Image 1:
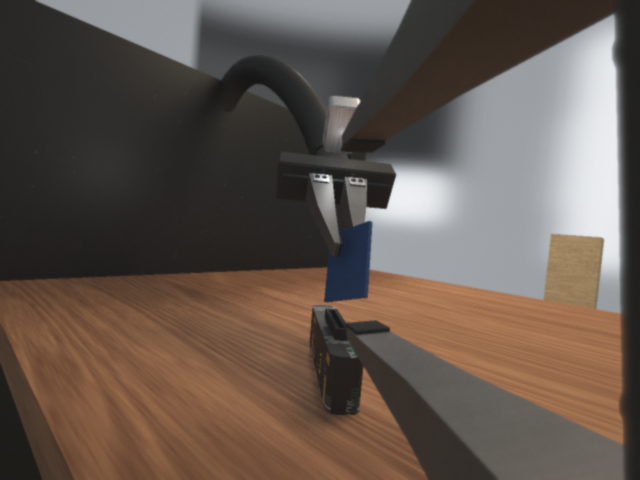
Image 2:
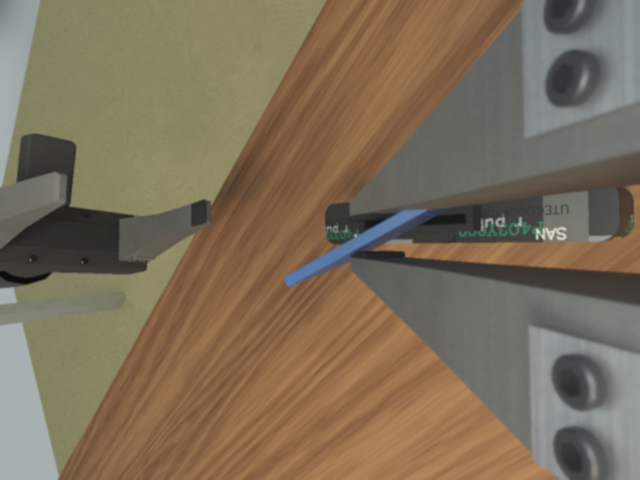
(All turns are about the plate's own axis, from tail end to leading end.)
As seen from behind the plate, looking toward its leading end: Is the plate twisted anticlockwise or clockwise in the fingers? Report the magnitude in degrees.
anticlockwise, 26.7°

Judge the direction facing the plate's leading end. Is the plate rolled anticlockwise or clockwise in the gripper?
clockwise
